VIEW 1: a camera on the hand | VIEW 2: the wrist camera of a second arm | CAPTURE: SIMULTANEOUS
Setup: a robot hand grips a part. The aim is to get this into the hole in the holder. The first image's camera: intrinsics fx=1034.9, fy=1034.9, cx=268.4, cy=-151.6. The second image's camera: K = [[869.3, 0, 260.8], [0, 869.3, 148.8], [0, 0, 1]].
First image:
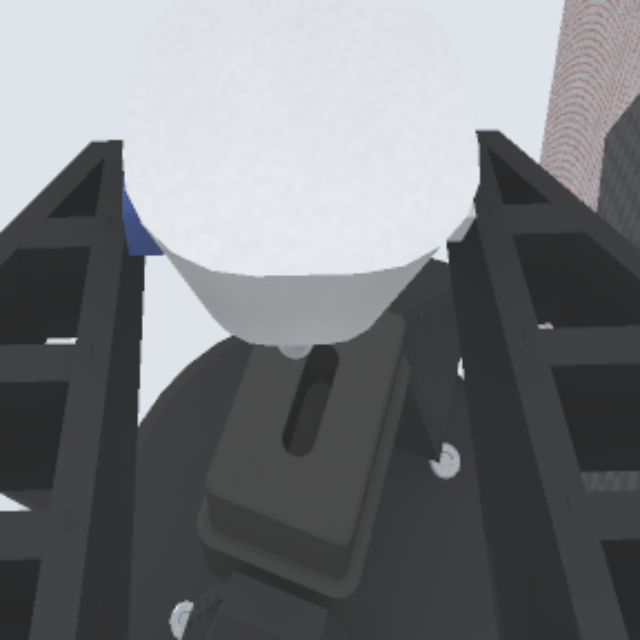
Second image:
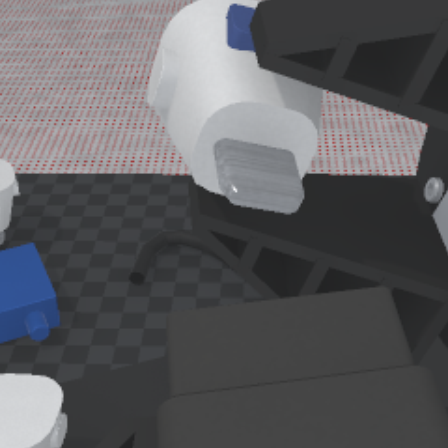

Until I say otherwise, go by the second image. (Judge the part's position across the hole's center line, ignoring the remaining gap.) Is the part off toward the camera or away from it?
toward
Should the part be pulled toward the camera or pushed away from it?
pushed
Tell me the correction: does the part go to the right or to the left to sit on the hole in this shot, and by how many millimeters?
To the left, 1.6 millimeters
